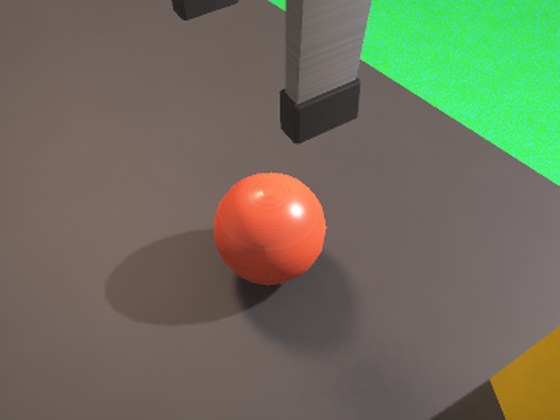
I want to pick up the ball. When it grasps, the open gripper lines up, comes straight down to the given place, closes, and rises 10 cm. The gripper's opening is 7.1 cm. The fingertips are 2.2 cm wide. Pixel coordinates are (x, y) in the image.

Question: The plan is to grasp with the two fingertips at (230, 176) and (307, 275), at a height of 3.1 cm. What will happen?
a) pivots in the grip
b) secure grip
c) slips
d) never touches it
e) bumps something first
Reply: b
